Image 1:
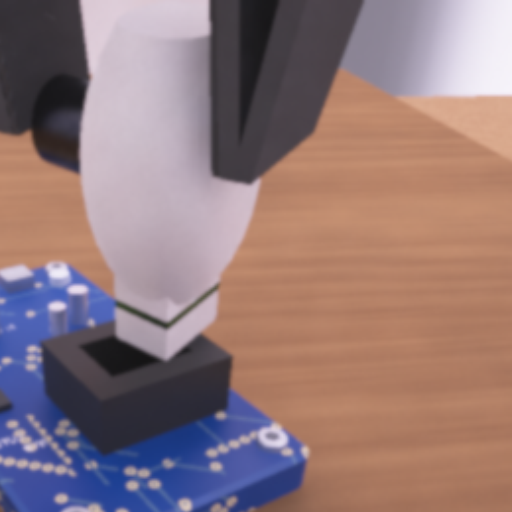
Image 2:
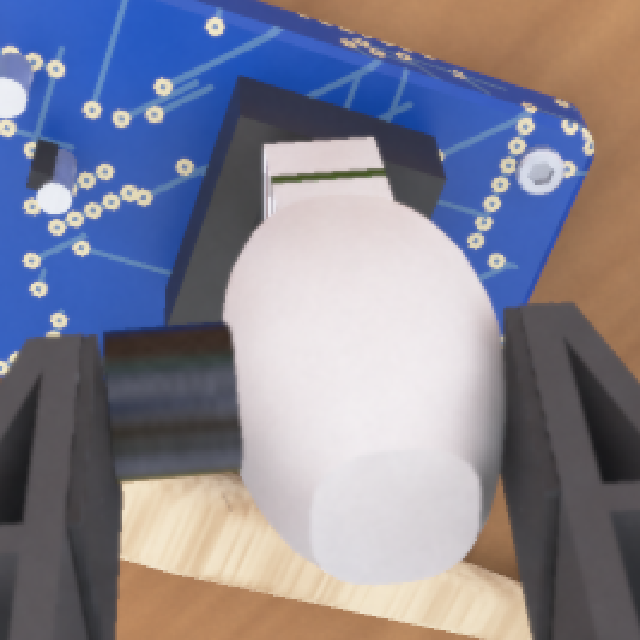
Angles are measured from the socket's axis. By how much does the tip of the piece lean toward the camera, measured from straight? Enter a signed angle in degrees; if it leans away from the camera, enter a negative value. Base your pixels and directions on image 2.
7°

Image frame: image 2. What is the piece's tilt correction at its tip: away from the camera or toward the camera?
The tip needs 7° away from the camera.

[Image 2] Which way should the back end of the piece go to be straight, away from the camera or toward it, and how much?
Toward the camera, 7 degrees.

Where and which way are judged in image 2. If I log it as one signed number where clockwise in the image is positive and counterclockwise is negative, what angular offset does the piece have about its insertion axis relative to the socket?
-20°

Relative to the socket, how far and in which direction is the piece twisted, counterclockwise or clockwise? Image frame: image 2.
It's twisted 20° counterclockwise.

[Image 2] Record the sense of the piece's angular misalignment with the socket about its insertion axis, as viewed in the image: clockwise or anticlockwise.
anticlockwise

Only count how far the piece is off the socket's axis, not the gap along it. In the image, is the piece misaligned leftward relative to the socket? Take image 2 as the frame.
No

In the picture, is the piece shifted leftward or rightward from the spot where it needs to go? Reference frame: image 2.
It's shifted rightward.

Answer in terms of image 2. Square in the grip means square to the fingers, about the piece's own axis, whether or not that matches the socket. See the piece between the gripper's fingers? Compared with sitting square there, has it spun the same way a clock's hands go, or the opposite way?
It has spun the same way as a clock's hands, by 3°.

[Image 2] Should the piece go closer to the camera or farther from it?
Farther

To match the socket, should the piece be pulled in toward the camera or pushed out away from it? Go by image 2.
Pushed out

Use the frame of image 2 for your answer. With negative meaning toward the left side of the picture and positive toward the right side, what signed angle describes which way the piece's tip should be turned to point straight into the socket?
+4°

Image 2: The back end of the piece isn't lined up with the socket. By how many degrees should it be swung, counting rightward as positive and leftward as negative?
-4°
